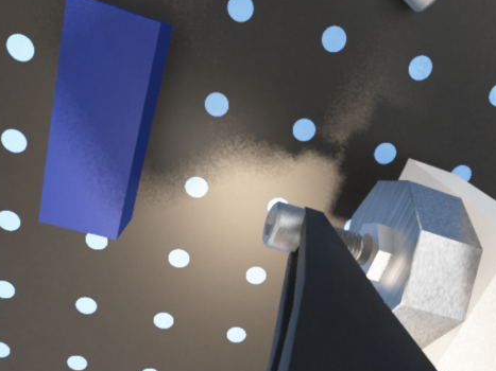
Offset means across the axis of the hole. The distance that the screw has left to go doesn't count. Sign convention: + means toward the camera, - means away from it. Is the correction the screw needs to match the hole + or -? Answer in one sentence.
The correction is +.

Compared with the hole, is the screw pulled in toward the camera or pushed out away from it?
Pushed out

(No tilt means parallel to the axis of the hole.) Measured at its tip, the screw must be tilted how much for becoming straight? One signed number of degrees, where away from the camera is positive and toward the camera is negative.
-4°

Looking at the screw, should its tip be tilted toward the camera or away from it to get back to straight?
toward

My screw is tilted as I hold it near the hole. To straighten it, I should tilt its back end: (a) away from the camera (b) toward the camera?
a
